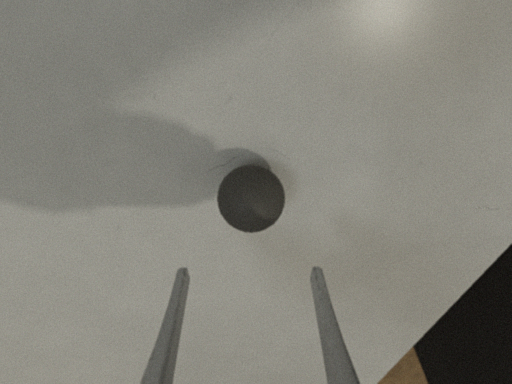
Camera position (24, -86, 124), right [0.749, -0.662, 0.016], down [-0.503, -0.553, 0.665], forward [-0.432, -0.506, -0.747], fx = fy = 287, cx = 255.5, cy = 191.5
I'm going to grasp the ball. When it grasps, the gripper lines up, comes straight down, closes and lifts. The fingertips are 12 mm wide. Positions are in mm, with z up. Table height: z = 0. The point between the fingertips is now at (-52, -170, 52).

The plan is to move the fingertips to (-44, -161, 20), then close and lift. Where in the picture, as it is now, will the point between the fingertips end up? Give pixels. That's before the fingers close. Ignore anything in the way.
(250, 202)

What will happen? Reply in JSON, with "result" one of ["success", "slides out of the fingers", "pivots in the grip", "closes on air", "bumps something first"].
{"result": "success"}
